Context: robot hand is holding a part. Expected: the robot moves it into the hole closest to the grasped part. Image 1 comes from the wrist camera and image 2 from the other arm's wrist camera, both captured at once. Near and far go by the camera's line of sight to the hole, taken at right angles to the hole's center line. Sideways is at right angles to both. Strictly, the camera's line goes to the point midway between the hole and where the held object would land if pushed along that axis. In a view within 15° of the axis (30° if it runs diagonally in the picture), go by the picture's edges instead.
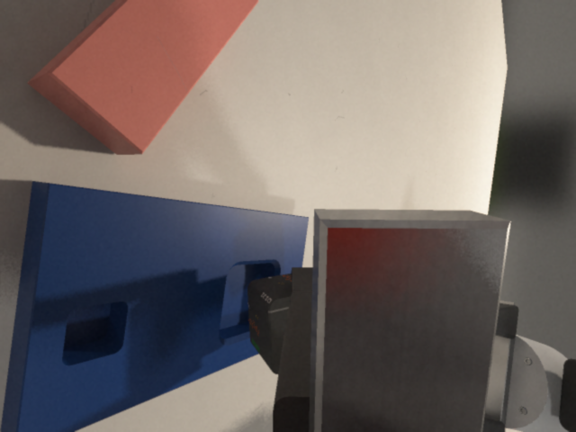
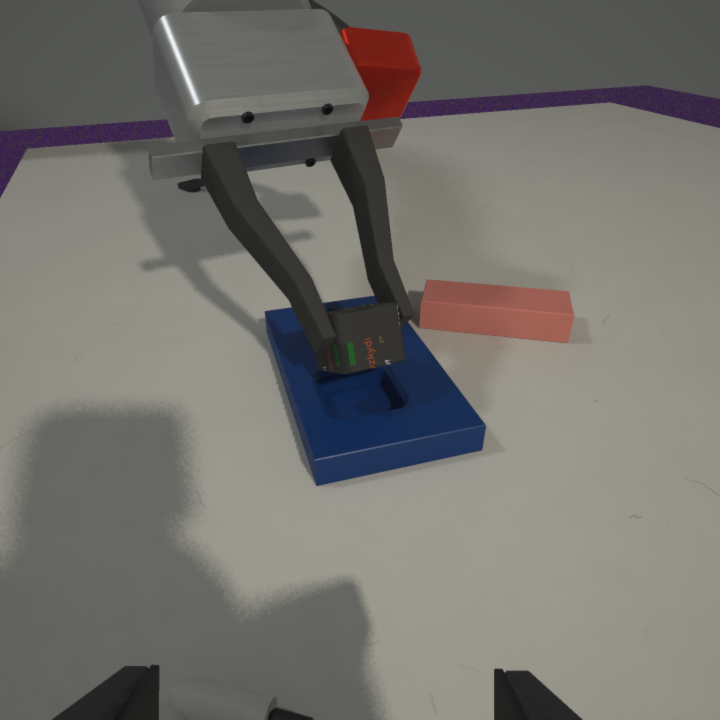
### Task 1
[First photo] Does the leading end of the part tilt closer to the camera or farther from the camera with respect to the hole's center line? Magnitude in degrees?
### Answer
Farther, 24 deg
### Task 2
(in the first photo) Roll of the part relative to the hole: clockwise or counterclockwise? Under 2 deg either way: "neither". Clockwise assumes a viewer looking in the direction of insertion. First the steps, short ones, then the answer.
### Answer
Across its leading end, its midline runs from (249, 314) to (307, 300)
Matched to the hole, that would run from (249, 307) to (307, 306)
So it's rolled about 12° counterclockwise
Answer: Counterclockwise
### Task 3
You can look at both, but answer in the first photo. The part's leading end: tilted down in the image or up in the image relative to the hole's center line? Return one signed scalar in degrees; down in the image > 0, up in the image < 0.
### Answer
-10
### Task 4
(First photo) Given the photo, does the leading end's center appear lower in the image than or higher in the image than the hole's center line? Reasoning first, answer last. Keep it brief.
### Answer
Leading end at (279, 307), hole at (252, 299)
Gap along the axis ≈ 13.2 mm
Pushed straight in, it lands at (256, 298)
Its miss has a component of 2.3 px up in the image
Scale that way ≈ 2.35 px/mm
Offset = 2.3 / 2.35 = 1.0 mm
Answer: Higher
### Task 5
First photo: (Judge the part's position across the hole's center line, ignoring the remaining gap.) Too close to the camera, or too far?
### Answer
Too far.
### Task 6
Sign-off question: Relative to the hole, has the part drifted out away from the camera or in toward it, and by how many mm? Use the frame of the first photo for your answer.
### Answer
Out away from the camera, 2.3 mm
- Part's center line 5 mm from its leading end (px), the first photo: (284, 311)
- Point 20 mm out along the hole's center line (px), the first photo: (288, 313)
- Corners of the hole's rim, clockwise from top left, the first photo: (231, 266), (279, 263), (270, 326), (221, 343)
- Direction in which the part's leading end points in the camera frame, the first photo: [-0.44, -0.09, 0.89]
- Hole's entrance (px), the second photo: (359, 388)
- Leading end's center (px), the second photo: (361, 364)
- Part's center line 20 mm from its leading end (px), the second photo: (353, 314)
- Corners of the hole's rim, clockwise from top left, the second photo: (314, 373), (382, 362), (407, 403), (332, 417)
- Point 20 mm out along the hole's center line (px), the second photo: (359, 347)
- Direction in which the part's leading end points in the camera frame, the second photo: [0.15, 0.98, 0.15]
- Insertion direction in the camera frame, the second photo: [0.01, 0.83, 0.55]
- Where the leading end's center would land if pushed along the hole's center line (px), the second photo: (361, 391)
